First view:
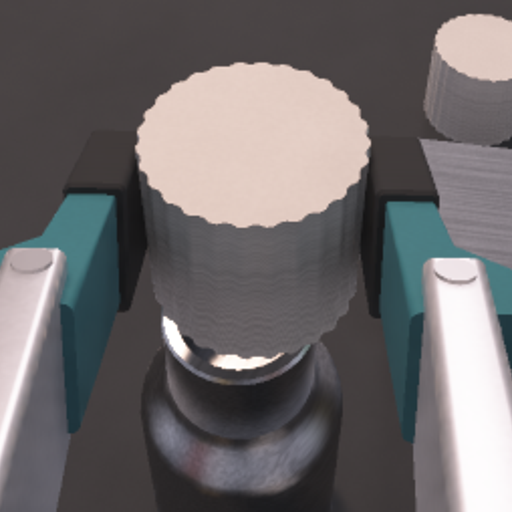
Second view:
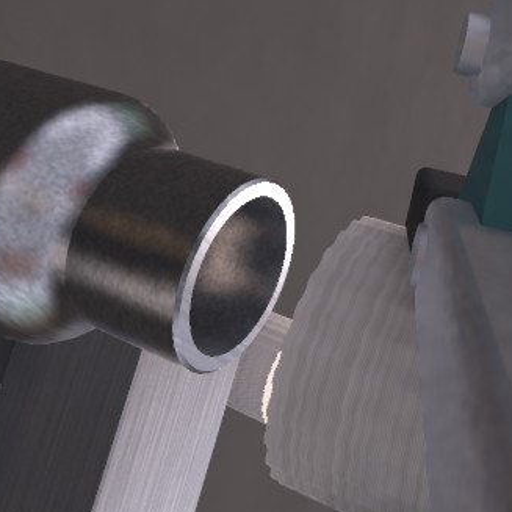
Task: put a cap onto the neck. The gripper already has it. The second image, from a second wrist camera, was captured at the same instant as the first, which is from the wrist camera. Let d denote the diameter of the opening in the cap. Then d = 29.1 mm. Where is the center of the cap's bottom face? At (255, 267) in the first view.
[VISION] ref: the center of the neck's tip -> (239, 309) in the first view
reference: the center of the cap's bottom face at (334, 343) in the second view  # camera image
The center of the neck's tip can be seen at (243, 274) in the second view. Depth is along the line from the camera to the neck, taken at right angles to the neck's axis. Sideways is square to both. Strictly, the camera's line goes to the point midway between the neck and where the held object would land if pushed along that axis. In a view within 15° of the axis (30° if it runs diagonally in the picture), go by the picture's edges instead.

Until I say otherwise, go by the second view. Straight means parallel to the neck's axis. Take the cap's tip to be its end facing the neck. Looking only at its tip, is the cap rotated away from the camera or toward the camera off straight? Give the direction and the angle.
Toward the camera, 2°
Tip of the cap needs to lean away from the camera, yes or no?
Yes
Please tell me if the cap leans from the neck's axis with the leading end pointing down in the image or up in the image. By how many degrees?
down, 1°
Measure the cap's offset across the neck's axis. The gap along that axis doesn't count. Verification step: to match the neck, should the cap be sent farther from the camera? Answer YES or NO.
YES
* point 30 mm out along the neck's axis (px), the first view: (236, 200)
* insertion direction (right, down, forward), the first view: [-0.01, 0.76, 0.65]
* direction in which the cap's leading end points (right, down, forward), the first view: [0.00, 0.79, 0.62]
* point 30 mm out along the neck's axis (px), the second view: (438, 348)
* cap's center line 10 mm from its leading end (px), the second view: (406, 369)
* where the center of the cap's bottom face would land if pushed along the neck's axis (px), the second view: (224, 299)
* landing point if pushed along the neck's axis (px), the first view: (255, 327)
